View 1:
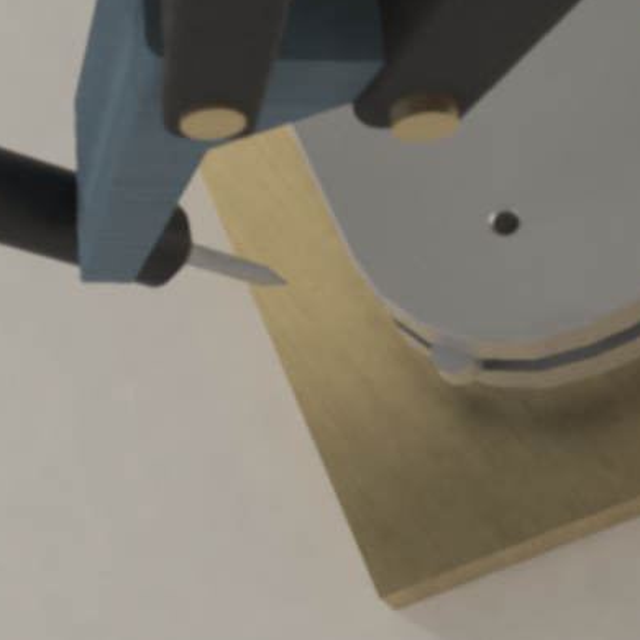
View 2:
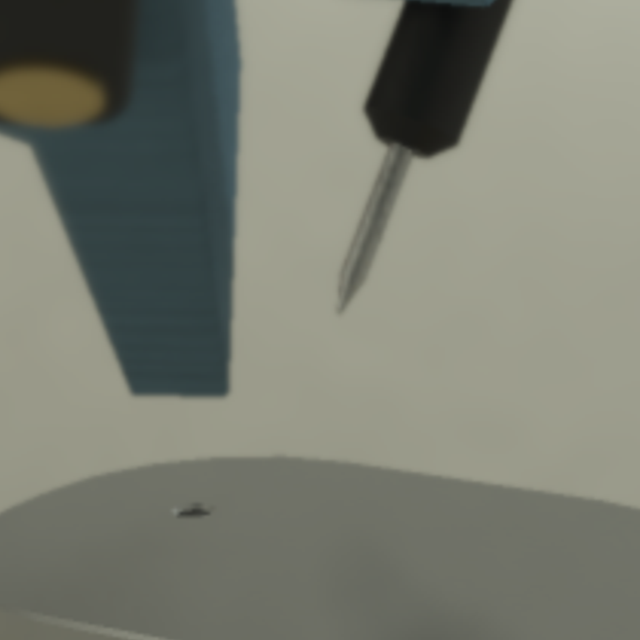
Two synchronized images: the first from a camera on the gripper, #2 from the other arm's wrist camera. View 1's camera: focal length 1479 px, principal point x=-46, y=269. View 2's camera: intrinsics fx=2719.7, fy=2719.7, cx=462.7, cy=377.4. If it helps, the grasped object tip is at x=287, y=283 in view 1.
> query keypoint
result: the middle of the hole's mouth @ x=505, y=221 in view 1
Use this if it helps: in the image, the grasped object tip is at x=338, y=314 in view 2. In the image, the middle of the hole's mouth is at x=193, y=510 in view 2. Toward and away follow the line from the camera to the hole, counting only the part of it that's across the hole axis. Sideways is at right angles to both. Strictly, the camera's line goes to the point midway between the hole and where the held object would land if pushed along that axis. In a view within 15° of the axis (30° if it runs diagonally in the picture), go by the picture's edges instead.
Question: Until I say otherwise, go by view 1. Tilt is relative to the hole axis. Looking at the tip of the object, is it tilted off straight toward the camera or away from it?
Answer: Toward
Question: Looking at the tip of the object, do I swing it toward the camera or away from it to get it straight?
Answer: Away
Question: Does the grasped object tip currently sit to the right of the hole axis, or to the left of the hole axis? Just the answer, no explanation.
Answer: Left
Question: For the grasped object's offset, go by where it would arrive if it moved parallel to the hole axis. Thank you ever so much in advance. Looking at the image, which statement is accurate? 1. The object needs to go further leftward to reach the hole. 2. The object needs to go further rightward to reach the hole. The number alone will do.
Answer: 2
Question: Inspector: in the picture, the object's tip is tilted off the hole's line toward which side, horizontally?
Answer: Right
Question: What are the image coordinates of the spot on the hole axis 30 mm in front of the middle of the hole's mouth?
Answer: x=456, y=101
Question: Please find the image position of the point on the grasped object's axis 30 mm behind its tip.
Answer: x=66, y=216
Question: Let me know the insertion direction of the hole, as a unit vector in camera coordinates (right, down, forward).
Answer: [0.46, 0.35, 0.82]
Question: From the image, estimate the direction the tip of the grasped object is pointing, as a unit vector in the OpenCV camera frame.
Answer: [0.84, 0.23, 0.49]
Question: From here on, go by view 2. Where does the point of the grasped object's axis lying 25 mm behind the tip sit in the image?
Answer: x=439, y=51
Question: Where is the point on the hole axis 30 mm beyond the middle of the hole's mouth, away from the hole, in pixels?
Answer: x=171, y=147
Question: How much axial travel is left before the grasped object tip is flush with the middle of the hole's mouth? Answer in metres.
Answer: 0.0109 m
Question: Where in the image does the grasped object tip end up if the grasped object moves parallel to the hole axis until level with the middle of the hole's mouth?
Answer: x=343, y=433
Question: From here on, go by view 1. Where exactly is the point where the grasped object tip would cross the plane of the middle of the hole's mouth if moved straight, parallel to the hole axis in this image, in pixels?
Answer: x=312, y=315
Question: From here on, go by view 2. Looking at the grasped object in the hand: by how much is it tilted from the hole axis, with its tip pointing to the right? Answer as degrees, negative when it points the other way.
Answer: -24
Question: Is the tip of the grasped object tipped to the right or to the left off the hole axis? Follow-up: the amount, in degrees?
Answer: Left, 24°
